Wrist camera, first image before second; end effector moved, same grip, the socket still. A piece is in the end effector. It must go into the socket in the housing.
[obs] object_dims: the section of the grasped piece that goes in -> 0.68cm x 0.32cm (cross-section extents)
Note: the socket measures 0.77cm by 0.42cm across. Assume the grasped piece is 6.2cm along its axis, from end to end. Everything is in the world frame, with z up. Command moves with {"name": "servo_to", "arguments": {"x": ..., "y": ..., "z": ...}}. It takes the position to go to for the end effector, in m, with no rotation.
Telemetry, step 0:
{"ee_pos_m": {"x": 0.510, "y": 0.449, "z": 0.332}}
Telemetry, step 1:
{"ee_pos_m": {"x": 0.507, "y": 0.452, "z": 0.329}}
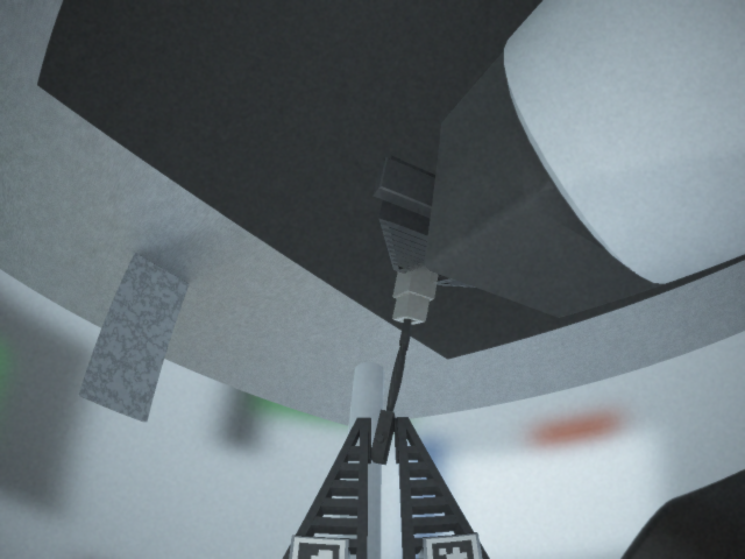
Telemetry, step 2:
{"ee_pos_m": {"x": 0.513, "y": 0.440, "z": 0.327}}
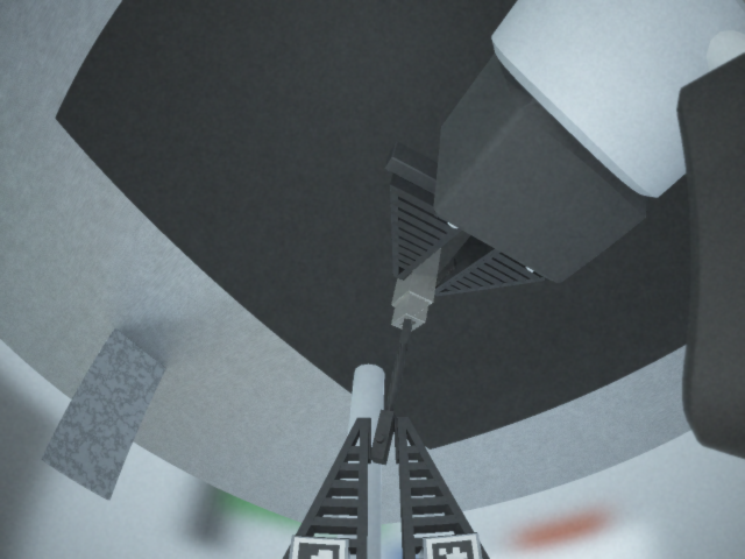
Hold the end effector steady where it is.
{"name": "servo_to", "arguments": {"x": 0.513, "y": 0.440, "z": 0.327}}
